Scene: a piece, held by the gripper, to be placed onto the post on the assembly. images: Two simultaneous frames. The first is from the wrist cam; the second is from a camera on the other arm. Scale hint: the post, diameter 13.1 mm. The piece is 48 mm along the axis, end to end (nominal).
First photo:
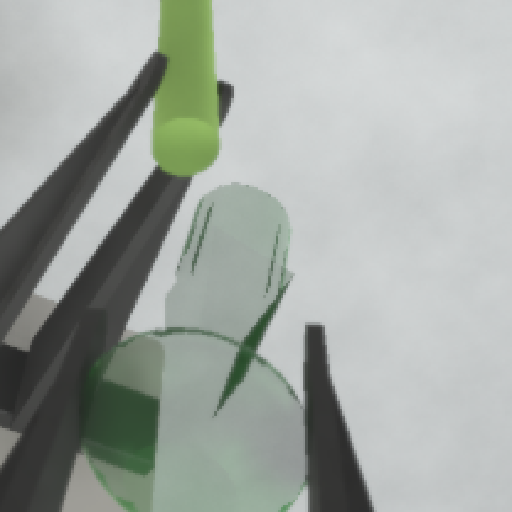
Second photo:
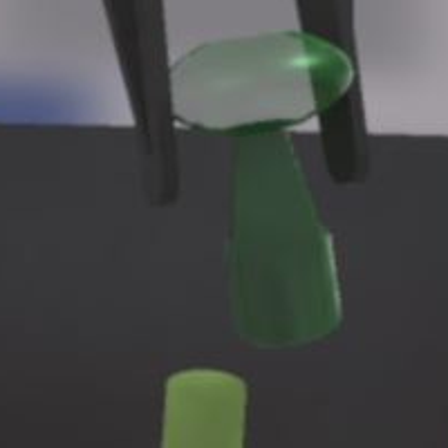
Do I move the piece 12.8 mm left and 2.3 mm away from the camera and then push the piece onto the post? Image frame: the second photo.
Not yet. Tilt the piece's tail end 12 degrees right and 6 degrees away from the camera, pivoting on its leading end. Then make that move, and slide it straight on.
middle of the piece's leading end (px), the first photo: (242, 224)
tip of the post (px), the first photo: (185, 147)
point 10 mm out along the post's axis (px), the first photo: (185, 182)
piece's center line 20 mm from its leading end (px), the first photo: (221, 313)
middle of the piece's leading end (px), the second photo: (288, 323)
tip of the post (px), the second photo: (206, 384)
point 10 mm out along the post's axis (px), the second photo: (210, 323)
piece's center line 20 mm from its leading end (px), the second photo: (270, 203)
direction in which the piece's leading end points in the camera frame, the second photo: [0.14, 0.99, 0.04]
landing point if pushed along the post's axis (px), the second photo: (283, 395)
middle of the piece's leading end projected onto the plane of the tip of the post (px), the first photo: (238, 181)
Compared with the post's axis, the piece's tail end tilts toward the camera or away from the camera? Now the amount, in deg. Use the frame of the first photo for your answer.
1 degree toward
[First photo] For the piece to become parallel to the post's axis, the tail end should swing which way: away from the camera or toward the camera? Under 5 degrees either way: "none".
none
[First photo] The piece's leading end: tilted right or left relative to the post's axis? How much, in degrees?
13 degrees right
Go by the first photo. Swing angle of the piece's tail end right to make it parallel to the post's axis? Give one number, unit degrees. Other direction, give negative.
13
